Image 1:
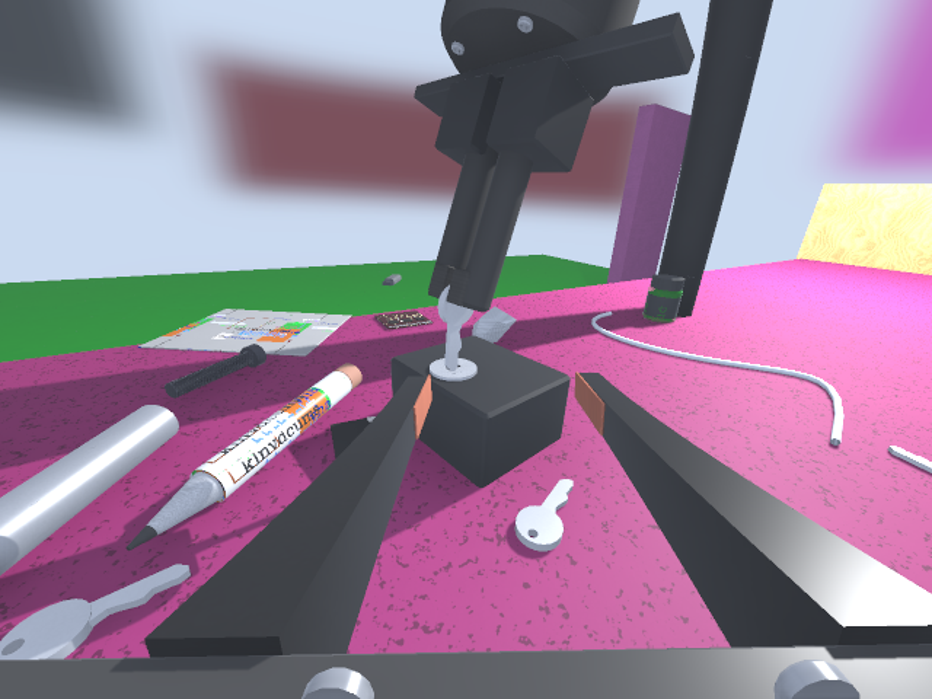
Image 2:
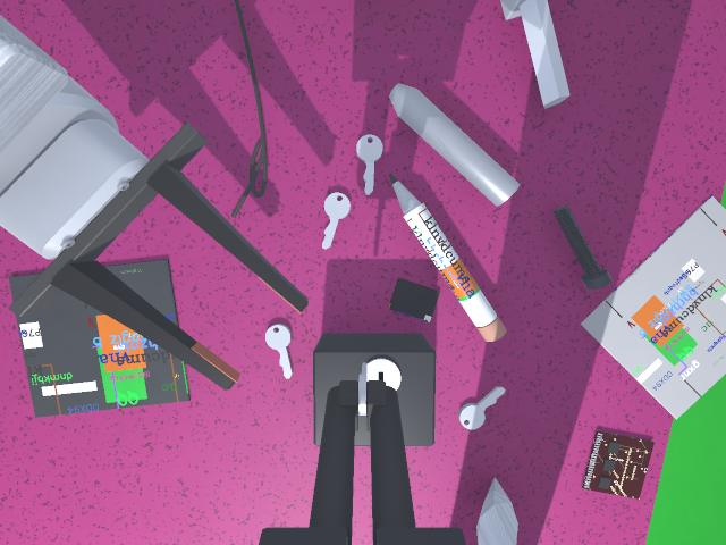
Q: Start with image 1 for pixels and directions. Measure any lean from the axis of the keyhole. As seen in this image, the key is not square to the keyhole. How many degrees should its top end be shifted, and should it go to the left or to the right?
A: 2.9 degrees, to the left

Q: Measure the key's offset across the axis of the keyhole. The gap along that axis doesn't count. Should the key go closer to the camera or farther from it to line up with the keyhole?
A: Farther

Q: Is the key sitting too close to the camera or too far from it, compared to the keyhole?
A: Too close
